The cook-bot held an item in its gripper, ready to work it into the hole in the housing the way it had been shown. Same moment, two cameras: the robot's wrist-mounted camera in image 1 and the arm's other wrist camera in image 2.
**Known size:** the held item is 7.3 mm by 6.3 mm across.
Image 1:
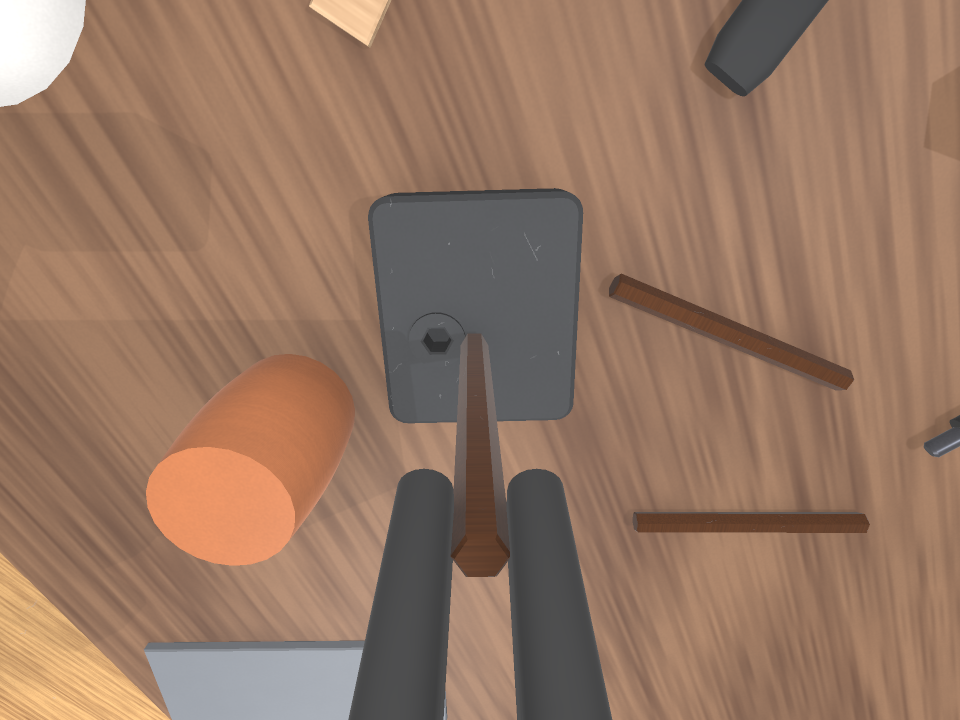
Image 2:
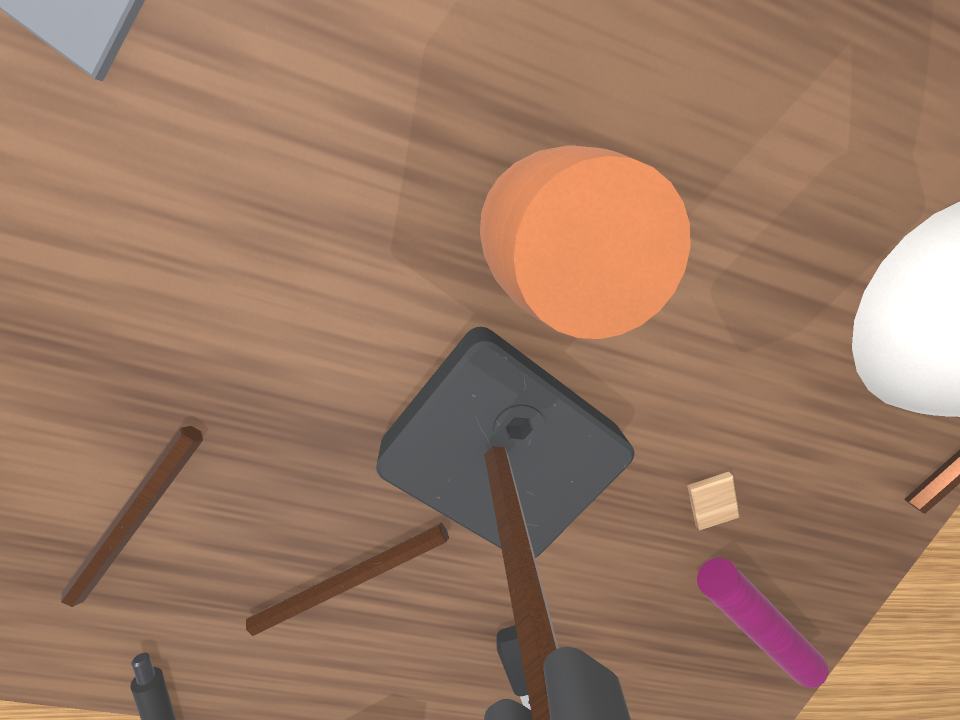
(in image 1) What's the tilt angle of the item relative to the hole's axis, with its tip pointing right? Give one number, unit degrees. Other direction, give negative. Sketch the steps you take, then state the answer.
Tip at (474, 344)
50 mm back along its center line: (477, 436)
If it were straight, that would be at (470, 445)
The difference has a component of 5.5 px right
At about 5.82 px/mm, that's 5.5 / 5.82 = 0.9 mm
Its back end leans asin(0.9 / 50) = 1° that way, so its tip points left
Final answer: -1
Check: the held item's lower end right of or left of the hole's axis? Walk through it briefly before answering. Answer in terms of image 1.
Tip at (474, 344), hole at (437, 341)
Gap along the axis ≈ 1.2 mm
Pushed straight in, it lands at (474, 343)
Its miss has a component of 37.3 px right
Scale that way ≈ 3.75 px/mm
Offset = 37.3 / 3.75 = 9.9 mm
Final answer: Right
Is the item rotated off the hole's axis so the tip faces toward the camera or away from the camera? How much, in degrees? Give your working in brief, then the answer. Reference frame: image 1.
Tip at (474, 344)
50 mm back along its center line: (477, 436)
If it were straight, that would be at (470, 445)
The difference has a component of 9.9 px toward the camera
At about 5.05 px/mm, that's 9.9 / 5.05 = 2.0 mm
Its back end leans asin(2.0 / 50) = 2° that way, so its tip points away from the camera
Final answer: 2 degrees away
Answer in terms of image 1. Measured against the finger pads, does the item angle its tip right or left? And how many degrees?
1 degree left
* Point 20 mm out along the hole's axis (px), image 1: (429, 370)
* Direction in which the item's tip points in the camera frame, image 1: [-0.02, -0.36, 0.93]
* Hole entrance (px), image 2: (519, 429)
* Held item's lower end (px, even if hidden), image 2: (496, 455)
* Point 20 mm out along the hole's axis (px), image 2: (532, 468)
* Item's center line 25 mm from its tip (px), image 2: (509, 513)
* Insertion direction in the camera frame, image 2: [-0.08, -0.36, 0.93]
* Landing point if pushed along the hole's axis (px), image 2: (495, 452)
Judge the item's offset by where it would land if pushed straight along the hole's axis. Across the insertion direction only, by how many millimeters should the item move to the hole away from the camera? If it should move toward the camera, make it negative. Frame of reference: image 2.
-5.3 mm
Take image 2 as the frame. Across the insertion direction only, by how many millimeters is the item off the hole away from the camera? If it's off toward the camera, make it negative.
+5.3 mm
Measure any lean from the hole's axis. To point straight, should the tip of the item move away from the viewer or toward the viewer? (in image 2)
away
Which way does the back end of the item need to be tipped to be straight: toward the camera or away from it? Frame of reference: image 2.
The back end needs to be tipped toward the camera.
